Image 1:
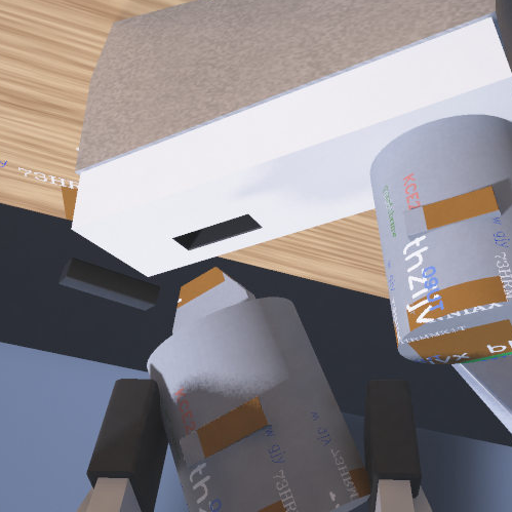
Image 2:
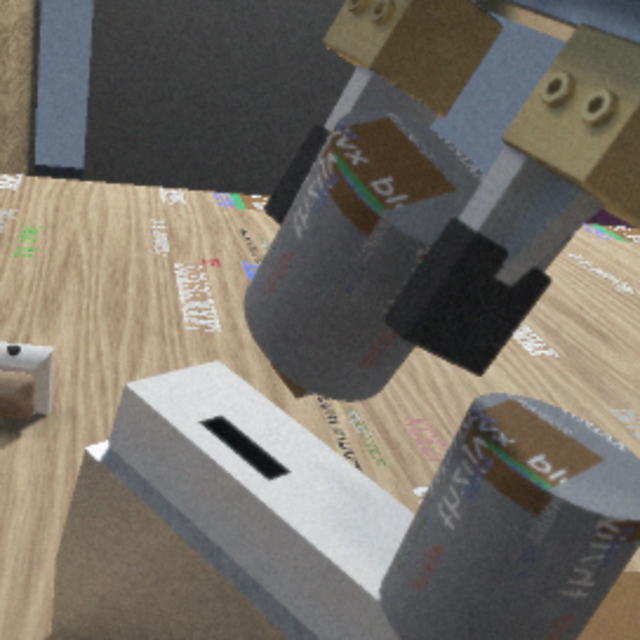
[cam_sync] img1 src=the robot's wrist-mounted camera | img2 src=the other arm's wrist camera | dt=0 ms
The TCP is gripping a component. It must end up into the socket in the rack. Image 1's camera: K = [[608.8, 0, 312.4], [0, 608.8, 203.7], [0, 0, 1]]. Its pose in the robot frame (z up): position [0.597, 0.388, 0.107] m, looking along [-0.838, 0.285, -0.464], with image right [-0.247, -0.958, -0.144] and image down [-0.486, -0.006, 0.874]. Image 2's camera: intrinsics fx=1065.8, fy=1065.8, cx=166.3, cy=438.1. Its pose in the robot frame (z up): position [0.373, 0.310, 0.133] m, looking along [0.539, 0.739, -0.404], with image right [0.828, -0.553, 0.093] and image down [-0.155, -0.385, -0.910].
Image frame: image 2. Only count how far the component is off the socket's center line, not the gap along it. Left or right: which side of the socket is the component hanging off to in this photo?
right

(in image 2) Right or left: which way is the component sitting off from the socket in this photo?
right

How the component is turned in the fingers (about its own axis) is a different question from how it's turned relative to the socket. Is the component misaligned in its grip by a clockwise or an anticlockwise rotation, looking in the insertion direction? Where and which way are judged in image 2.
Anticlockwise

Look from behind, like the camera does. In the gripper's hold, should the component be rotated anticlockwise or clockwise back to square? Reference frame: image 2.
It should be rotated clockwise by 20.5 degrees.

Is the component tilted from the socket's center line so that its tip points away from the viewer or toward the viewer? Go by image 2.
away

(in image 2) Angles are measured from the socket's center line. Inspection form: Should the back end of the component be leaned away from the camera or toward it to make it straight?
The back end should be leaned 17.0° away from the camera.

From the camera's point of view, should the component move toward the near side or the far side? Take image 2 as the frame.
Toward the near side.

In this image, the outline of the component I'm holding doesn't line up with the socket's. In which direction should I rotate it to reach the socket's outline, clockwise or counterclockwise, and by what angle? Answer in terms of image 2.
Counterclockwise, 2.3°.

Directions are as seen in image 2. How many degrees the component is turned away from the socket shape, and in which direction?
2.3° clockwise

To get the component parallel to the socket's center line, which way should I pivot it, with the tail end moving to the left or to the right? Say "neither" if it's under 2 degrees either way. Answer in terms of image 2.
left

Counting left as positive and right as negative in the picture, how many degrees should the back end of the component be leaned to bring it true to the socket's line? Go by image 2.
8.3°
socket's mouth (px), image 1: [217, 233]
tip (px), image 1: [200, 278]
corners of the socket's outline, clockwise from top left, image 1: [173, 238], [247, 214], [261, 227], [188, 250]
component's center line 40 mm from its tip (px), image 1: [274, 481]
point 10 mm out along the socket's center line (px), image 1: [216, 274]
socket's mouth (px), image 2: [244, 446]
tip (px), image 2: [287, 380]
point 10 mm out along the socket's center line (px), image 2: [261, 402]
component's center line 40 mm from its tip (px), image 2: [390, 219]
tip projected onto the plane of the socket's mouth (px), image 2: [264, 439]
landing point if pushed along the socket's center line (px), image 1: [202, 221]

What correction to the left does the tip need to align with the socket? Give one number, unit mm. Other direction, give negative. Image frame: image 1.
-3.2

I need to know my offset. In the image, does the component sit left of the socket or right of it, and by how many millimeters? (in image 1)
Left of it, 3.2 mm
